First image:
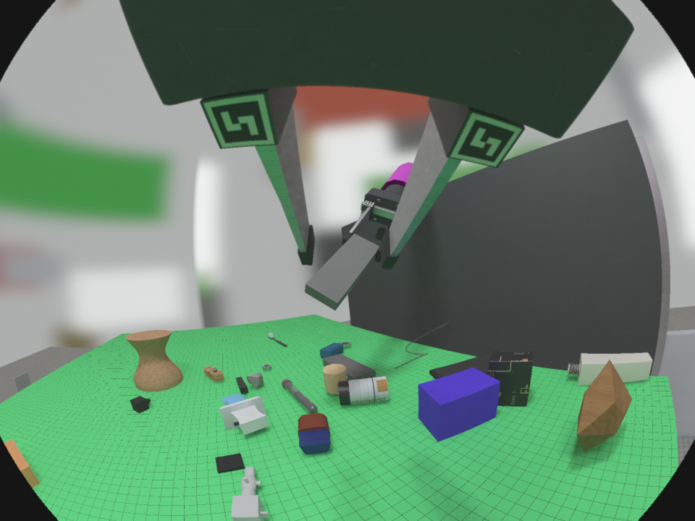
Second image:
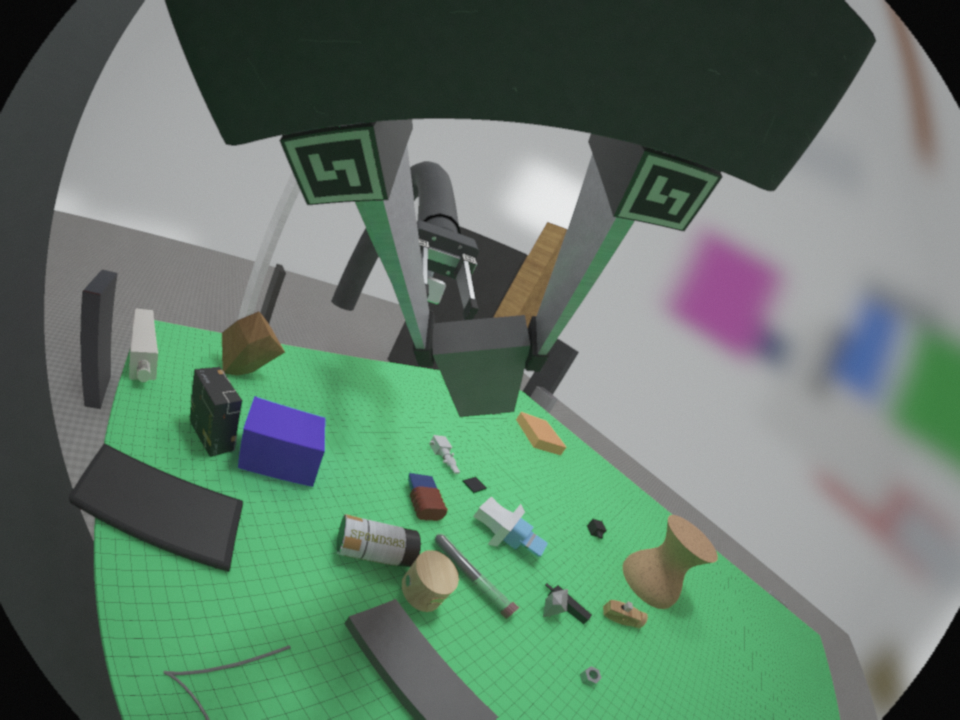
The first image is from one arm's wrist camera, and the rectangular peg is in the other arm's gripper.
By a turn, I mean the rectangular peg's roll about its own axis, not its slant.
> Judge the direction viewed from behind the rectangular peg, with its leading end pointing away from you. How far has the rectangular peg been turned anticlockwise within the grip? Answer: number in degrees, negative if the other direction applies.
7

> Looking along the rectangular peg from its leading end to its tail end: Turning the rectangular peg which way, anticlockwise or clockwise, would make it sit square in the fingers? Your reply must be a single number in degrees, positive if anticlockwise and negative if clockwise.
7

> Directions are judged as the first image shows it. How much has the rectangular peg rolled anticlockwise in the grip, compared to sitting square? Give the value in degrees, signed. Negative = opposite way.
-7

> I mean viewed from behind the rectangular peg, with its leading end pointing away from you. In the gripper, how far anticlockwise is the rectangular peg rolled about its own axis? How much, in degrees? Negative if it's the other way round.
7
